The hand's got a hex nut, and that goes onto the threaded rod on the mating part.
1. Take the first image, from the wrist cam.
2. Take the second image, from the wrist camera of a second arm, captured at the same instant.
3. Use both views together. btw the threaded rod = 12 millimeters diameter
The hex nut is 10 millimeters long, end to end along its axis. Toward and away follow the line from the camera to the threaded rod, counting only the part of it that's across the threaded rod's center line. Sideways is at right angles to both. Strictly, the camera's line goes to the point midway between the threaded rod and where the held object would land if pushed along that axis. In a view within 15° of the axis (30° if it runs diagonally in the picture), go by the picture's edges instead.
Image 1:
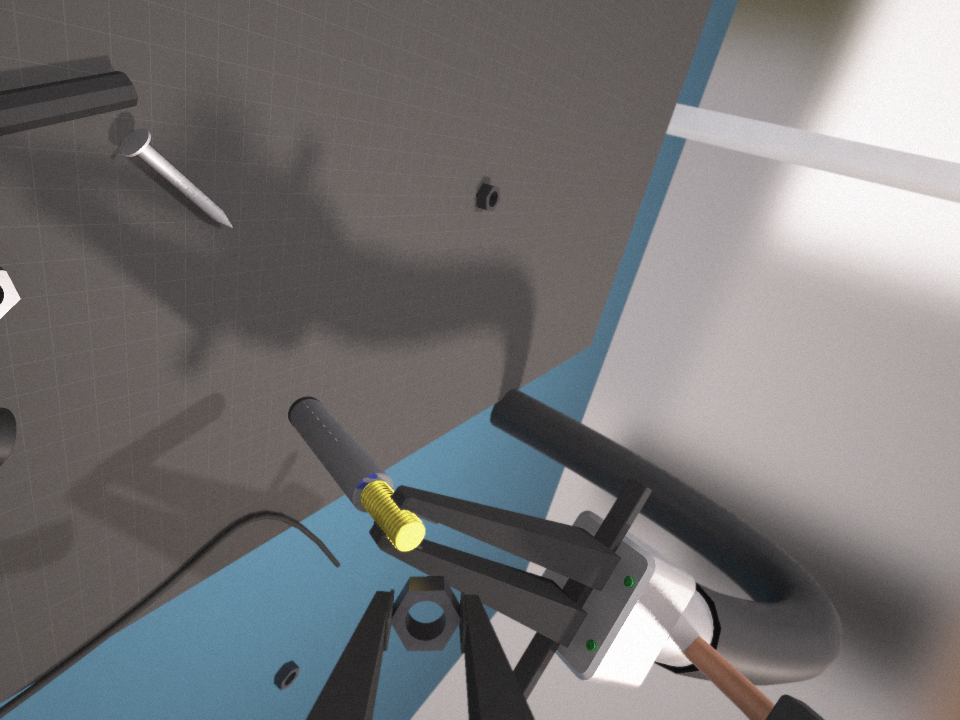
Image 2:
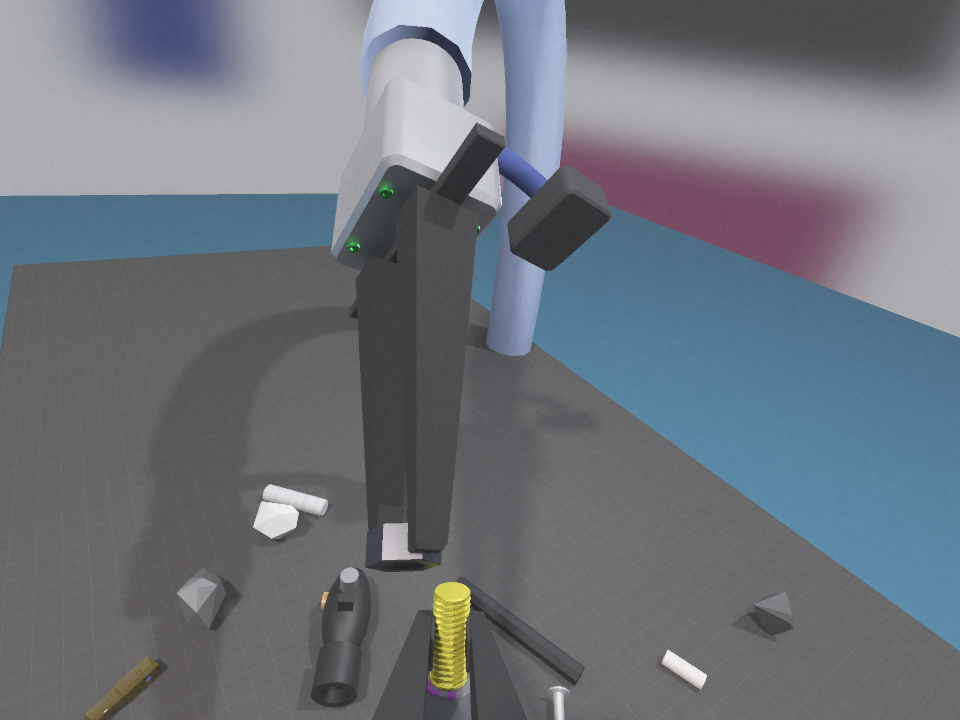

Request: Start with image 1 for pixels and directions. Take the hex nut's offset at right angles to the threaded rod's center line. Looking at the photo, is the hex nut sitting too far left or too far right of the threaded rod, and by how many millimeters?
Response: Too far left, 9.3 mm

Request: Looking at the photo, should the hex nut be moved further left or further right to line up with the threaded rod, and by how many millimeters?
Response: Further right, 9.3 mm

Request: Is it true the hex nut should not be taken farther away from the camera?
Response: Yes

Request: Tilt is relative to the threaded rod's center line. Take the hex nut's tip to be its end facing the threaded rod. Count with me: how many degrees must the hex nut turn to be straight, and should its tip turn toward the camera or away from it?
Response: 31 degrees, toward the camera.

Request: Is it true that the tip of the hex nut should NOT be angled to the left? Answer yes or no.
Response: no

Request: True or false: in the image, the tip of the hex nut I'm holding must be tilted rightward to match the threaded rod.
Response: False
